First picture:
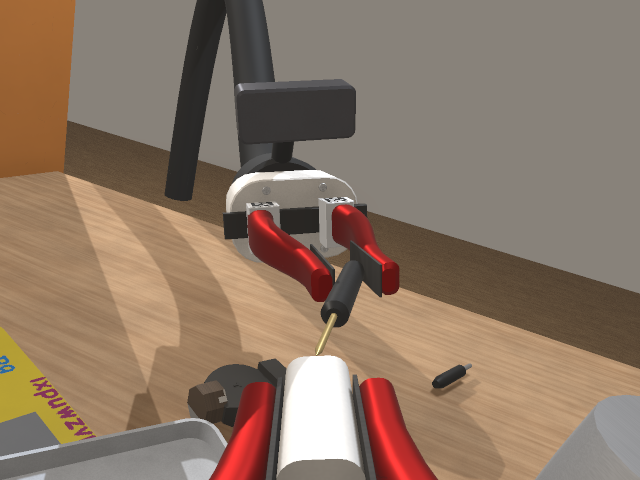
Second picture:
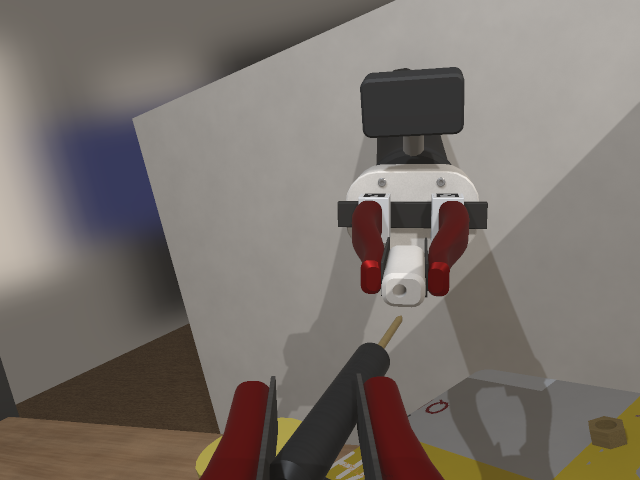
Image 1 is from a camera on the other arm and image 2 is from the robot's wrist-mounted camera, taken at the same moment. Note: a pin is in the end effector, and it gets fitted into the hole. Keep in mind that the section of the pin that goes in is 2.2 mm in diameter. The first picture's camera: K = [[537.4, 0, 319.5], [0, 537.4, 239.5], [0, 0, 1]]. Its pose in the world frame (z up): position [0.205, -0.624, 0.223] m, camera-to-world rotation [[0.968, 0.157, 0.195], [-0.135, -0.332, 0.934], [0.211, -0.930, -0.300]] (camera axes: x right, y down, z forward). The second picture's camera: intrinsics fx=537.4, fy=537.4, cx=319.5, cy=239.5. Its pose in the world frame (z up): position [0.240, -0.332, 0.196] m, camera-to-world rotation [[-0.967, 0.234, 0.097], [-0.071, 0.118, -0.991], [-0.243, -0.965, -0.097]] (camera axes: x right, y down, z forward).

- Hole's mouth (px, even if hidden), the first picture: x=322, y=376
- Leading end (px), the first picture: x=316, y=355
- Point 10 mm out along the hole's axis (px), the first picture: x=321, y=357
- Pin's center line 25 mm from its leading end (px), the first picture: x=331, y=321
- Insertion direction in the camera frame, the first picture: [0.02, 0.22, -0.97]
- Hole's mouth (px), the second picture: x=399, y=290
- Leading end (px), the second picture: x=401, y=315
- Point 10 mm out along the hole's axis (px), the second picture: x=398, y=300
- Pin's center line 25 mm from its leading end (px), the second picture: x=379, y=348
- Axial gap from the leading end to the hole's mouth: 17 mm
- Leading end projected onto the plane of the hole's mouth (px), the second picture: x=403, y=297
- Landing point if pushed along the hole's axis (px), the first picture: x=317, y=385
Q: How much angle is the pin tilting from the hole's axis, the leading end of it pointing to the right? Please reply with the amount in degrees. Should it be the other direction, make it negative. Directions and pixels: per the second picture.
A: 11.6
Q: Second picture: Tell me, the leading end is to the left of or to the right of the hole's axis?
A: Right
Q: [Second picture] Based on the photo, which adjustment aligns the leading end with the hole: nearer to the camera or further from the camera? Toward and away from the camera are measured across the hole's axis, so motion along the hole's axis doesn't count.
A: Nearer
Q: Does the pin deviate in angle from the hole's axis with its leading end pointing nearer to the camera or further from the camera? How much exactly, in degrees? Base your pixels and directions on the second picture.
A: 1.5° nearer
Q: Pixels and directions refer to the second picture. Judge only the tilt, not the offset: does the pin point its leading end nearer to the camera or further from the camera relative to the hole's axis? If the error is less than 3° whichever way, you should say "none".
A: none
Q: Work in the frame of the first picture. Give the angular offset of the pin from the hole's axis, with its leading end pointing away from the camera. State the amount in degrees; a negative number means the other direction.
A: -0.5
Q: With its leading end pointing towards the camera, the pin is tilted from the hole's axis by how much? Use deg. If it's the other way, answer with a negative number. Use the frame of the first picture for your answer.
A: 0.5
